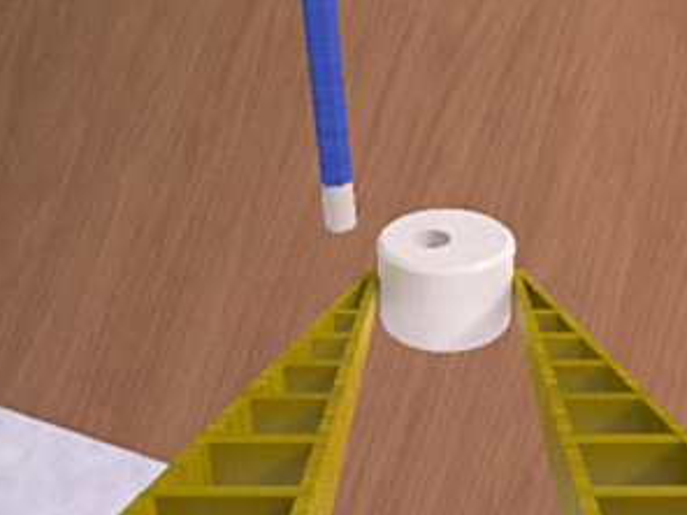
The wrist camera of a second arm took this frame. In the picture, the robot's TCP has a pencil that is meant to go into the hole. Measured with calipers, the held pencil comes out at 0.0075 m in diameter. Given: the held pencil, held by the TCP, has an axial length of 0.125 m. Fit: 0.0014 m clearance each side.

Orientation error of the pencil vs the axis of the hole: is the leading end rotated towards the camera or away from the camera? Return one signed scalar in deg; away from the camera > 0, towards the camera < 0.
-1

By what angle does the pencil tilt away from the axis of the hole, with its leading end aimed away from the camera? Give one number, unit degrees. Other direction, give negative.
-1

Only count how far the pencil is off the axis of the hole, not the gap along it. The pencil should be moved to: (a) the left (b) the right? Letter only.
b

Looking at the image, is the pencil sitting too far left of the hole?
Yes
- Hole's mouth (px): (431, 238)
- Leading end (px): (341, 227)
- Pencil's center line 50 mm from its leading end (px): (320, 21)
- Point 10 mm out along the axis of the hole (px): (431, 202)
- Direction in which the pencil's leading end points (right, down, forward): [0.02, 0.90, 0.43]
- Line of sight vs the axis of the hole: 63°
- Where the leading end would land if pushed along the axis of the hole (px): (342, 239)
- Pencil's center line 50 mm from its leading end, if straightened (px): (325, 21)
